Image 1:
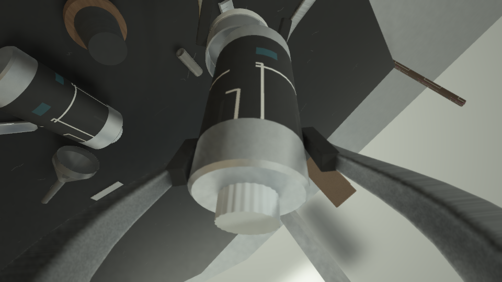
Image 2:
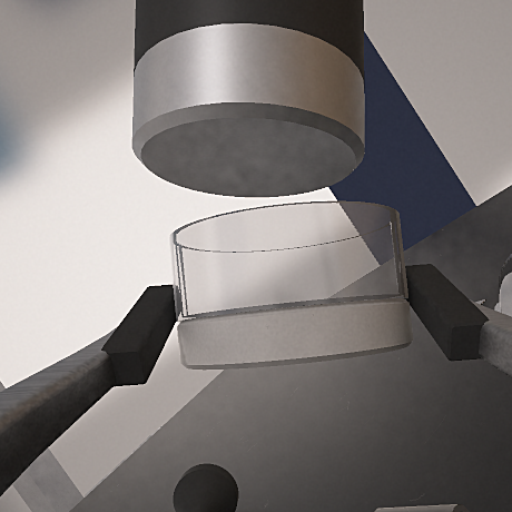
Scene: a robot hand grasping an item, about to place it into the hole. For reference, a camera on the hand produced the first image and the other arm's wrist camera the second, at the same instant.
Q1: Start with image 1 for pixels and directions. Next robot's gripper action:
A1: Swing the item's tail end 6° right, pivoting on its leading end. Shift the item 10.6 mm left and 7.8 mm away from the camera. Then guide it straight in.
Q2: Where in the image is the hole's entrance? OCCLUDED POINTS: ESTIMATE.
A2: x=241, y=61
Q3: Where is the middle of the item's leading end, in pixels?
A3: x=254, y=60
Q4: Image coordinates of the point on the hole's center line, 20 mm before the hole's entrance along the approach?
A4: x=242, y=74
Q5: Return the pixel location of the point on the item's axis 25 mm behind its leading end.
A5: x=253, y=79
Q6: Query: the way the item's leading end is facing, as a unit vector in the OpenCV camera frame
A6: [0.04, -0.77, 0.63]
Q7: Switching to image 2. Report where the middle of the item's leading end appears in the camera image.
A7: x=250, y=166
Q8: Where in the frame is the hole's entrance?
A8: x=284, y=232
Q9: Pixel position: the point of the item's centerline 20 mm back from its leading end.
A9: x=250, y=86
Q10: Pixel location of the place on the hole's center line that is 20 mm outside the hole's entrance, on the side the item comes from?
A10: x=276, y=157
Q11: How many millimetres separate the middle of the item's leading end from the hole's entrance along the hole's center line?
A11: 14.6 mm
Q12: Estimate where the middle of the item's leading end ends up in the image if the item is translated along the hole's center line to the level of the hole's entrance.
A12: x=255, y=225
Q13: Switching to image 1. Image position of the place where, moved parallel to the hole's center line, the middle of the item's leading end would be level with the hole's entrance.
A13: x=252, y=50
